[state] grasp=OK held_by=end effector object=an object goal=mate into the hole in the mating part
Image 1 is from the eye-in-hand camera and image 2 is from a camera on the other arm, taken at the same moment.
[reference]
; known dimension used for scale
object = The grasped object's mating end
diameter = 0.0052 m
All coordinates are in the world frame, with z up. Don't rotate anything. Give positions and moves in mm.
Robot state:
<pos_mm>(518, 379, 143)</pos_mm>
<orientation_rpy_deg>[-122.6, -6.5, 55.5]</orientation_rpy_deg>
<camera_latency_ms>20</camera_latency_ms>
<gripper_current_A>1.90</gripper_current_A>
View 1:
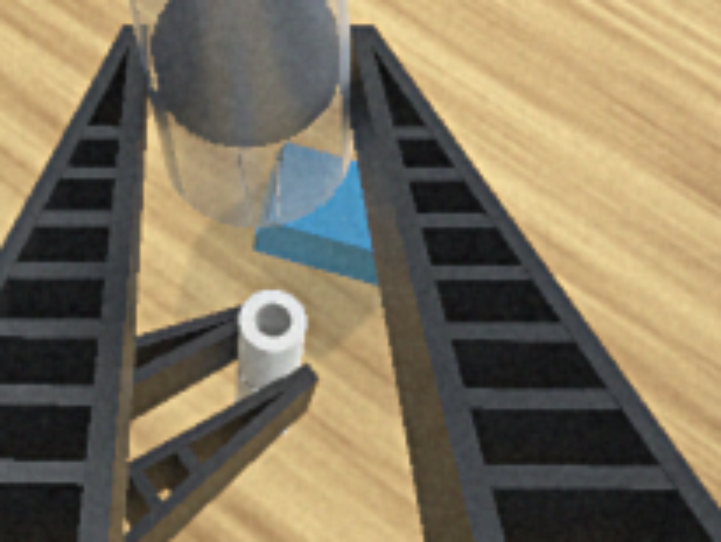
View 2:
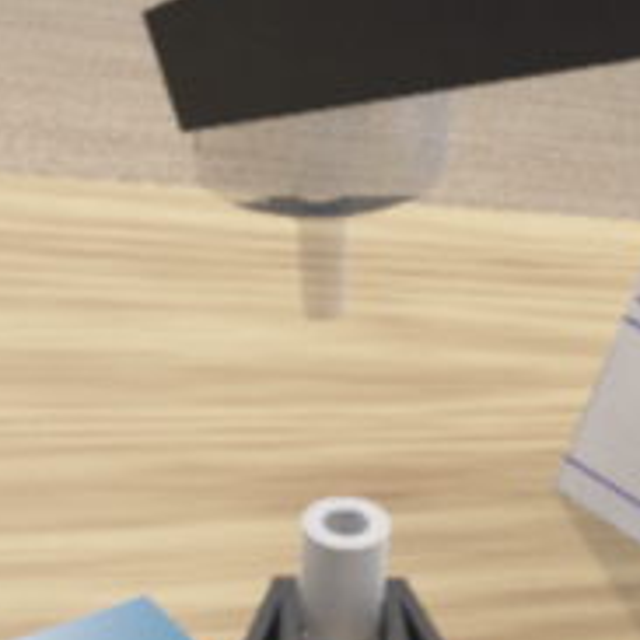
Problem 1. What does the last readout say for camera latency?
20 ms

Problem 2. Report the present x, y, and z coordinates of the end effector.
(518, 379, 143)

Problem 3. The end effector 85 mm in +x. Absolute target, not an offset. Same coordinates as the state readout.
(603, 379, 143)
